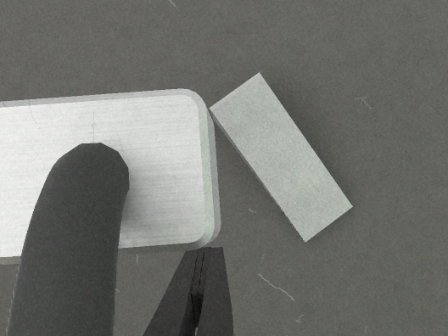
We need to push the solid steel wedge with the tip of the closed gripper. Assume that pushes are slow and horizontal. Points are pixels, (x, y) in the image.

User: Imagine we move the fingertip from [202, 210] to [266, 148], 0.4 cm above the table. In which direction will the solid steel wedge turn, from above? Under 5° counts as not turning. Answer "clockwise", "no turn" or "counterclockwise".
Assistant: no turn
